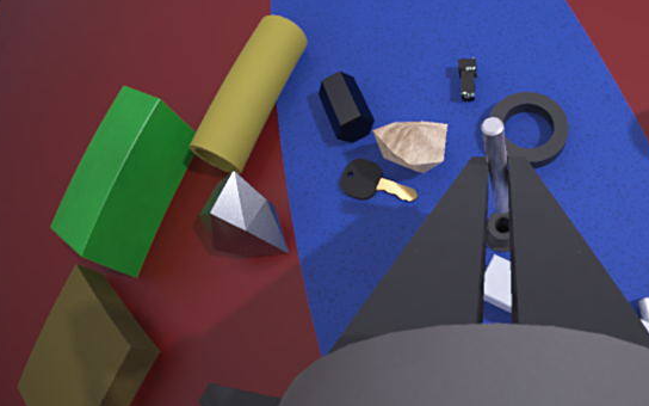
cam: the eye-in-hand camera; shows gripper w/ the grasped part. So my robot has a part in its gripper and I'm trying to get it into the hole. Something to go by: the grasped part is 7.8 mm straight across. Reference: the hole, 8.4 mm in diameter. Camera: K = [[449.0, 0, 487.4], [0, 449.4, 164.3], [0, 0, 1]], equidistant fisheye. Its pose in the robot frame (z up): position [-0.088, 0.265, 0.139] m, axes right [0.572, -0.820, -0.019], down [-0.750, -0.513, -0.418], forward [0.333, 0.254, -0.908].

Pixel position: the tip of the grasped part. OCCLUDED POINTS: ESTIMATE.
(503, 206)
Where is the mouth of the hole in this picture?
(503, 224)
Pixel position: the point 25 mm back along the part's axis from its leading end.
(499, 181)
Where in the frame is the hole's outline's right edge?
(511, 225)
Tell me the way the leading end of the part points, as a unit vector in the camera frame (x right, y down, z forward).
[0.09, 0.51, 0.86]
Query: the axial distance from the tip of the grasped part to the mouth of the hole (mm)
14
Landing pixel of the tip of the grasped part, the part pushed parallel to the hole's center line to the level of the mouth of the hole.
(502, 215)
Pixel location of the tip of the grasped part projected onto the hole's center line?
(503, 215)
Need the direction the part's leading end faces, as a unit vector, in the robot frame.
[-0.05, -0.12, -0.99]
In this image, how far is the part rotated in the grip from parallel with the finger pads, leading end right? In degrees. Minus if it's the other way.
4
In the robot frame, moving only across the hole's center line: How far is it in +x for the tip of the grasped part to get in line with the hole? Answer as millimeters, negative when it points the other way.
-4
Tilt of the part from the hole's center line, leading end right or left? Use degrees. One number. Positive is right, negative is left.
4
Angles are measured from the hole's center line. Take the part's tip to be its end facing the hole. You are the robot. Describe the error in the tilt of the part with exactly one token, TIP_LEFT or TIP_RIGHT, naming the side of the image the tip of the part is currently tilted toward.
TIP_RIGHT
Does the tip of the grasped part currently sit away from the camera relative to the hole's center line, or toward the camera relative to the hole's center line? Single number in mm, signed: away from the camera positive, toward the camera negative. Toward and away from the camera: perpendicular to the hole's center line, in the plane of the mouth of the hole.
5
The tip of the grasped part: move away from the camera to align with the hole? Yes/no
no
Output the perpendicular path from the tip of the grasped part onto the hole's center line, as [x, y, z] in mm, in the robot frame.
[-3.7, -2.7, 0.0]
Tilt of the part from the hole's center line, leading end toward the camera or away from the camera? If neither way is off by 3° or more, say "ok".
toward
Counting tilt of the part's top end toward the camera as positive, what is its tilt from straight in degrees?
-6°
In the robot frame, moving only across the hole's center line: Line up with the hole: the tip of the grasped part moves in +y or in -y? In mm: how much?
3 mm -y
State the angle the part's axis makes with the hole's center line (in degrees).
7
